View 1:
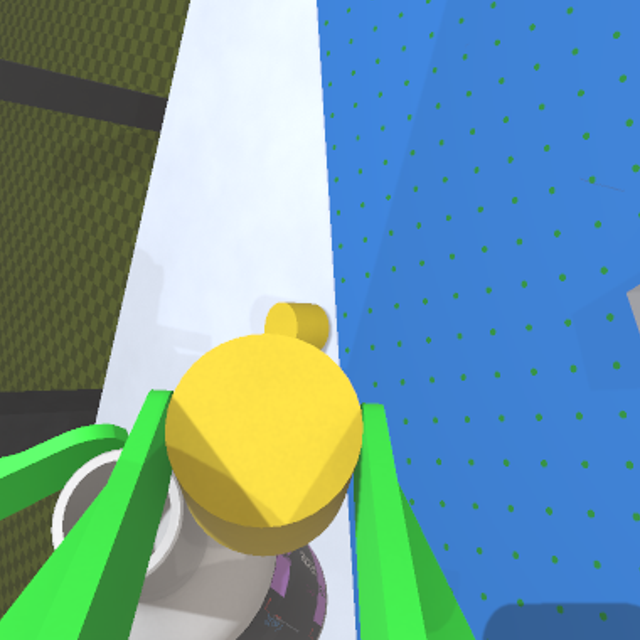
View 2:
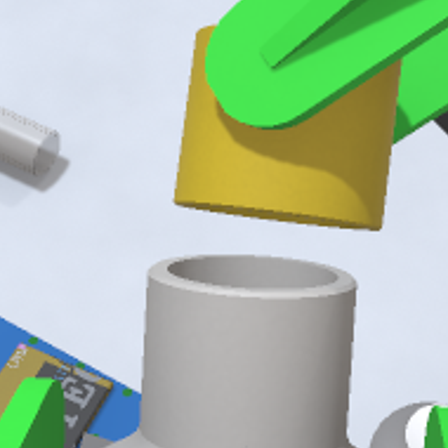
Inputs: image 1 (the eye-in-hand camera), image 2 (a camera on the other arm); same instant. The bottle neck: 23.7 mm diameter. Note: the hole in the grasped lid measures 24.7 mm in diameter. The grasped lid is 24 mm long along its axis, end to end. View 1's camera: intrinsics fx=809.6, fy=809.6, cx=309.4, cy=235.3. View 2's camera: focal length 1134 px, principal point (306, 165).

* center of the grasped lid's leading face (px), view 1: (265, 467)
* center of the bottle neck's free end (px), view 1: (116, 515)
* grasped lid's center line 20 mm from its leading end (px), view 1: (264, 432)
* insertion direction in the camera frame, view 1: [0.14, 0.51, 0.85]
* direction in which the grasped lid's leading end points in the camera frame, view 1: [-0.04, 0.51, 0.86]
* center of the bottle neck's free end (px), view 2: (253, 271)
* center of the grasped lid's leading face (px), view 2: (277, 217)
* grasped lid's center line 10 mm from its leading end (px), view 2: (286, 145)
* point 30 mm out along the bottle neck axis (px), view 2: (269, 4)
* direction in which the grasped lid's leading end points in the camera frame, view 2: [-0.12, 0.99, -0.09]
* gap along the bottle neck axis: 2.7 mm
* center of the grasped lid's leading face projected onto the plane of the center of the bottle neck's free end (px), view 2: (276, 237)
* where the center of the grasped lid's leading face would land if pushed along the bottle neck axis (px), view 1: (268, 471)

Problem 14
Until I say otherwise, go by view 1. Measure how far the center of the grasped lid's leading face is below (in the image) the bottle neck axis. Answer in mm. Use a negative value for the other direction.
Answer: -6.6

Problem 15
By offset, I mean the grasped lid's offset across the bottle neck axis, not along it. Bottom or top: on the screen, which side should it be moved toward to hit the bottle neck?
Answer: bottom

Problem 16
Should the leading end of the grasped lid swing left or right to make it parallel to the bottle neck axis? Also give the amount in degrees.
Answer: right, 10 degrees

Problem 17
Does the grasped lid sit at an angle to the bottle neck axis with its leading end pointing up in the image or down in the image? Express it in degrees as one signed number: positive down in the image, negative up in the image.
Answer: 0
